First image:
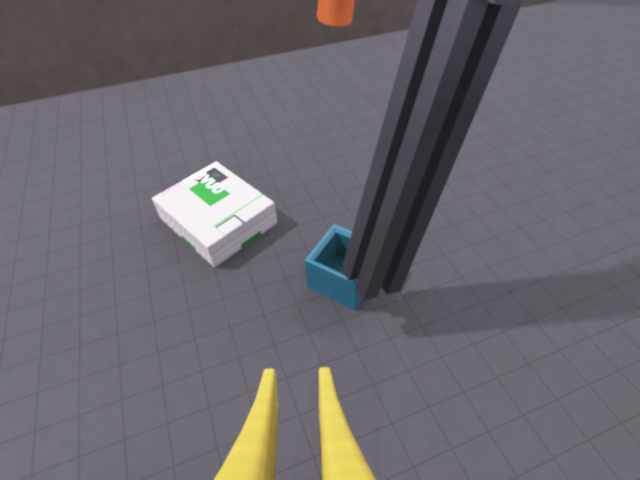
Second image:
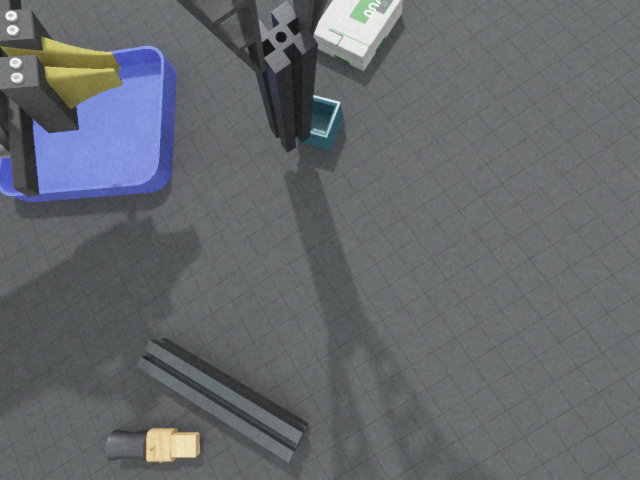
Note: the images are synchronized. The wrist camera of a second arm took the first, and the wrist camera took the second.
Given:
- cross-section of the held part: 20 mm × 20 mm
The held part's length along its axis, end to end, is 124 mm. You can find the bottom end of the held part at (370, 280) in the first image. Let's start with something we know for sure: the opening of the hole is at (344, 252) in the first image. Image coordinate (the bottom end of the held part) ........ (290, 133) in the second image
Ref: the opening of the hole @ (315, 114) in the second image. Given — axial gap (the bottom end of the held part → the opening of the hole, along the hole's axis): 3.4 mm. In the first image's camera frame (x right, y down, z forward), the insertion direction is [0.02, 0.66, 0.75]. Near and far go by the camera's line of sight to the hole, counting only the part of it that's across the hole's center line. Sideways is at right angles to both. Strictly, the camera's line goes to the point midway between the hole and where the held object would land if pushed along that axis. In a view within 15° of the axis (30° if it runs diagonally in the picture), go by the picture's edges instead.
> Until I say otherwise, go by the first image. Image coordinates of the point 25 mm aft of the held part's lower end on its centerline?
(385, 237)

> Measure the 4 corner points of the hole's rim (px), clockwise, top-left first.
(335, 229), (374, 246), (353, 276), (313, 258)

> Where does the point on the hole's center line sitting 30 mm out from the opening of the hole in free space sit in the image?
(345, 208)

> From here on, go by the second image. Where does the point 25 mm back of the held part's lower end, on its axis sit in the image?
(289, 122)

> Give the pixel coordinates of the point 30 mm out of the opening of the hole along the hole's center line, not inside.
(307, 91)

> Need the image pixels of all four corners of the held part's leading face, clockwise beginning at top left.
(270, 130), (293, 114), (310, 136), (287, 153)

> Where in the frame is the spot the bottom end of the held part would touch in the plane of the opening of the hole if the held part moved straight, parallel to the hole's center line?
(291, 135)

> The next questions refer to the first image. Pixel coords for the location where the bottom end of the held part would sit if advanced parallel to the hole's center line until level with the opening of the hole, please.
(370, 284)

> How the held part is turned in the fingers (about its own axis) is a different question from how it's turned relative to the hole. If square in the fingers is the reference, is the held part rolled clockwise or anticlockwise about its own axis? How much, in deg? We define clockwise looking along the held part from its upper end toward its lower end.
0°

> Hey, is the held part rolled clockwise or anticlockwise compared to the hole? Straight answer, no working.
clockwise

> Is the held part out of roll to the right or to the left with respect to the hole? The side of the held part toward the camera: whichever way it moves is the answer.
left

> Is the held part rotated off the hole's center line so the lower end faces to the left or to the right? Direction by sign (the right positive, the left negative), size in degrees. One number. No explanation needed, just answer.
-10

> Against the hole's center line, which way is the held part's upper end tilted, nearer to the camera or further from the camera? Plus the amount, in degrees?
12° further

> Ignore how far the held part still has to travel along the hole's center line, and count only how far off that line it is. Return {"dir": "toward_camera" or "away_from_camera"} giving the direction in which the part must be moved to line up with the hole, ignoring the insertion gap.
{"dir": "away_from_camera"}

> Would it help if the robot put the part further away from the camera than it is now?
Yes

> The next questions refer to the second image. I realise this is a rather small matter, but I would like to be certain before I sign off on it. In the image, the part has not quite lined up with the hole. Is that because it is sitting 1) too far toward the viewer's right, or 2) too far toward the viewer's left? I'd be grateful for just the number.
2

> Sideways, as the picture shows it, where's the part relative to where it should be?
Too far left
